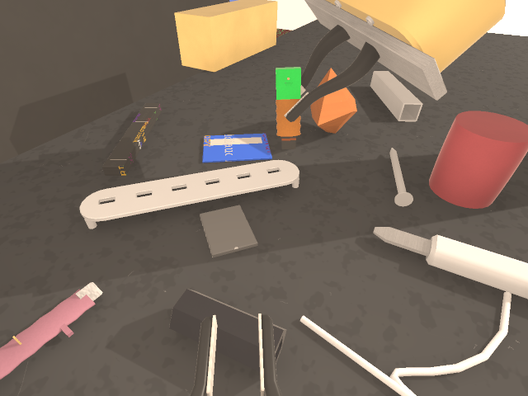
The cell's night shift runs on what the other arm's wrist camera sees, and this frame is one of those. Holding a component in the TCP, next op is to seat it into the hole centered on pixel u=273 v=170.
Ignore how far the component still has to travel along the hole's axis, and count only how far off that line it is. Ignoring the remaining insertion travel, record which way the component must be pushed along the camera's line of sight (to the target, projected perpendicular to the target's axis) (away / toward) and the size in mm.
Away, 5.9 mm

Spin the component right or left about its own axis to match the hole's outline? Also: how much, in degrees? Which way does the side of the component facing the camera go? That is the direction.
Unclear from this view: somewhere between 9.0° right and 42.0° right. A closer look or another angle would help.

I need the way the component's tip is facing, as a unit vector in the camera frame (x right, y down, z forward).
[0.05, 0.87, 0.49]

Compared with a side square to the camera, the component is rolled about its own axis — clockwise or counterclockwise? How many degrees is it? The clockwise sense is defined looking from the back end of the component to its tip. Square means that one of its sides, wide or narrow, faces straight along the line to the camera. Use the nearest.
Can't tell exactly from this view: probably between 4.0° clockwise and 29.0° counterclockwise. I'd look again from closer, or from another side.

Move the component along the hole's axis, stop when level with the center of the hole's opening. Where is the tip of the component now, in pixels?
(286, 175)

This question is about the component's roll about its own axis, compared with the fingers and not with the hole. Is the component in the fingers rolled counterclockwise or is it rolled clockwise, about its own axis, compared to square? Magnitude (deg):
Unclear from this view: probably between 40.0° clockwise and 7.0° clockwise. I'd look again from closer, or from another side.

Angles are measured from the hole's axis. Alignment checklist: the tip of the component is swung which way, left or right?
right

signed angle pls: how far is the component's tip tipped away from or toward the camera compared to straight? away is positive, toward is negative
-9.6°

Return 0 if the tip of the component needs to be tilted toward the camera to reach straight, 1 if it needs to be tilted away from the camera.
1

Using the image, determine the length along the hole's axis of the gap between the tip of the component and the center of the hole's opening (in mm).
23.0 mm
